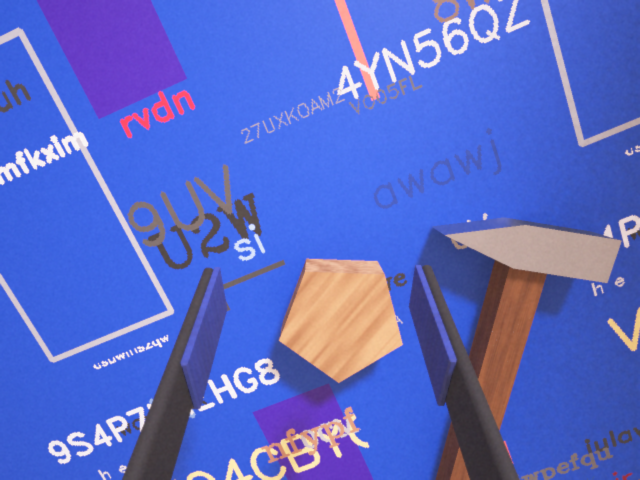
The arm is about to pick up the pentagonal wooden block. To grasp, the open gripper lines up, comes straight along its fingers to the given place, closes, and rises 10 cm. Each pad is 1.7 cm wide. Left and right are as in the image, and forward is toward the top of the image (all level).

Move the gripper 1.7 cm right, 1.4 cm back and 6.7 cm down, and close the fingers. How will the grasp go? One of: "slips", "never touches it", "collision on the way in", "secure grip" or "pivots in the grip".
secure grip

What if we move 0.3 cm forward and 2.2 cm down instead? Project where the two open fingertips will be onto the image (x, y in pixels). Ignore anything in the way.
[237, 261] and [397, 259]

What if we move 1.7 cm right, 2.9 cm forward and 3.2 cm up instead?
[260, 214] and [527, 211]
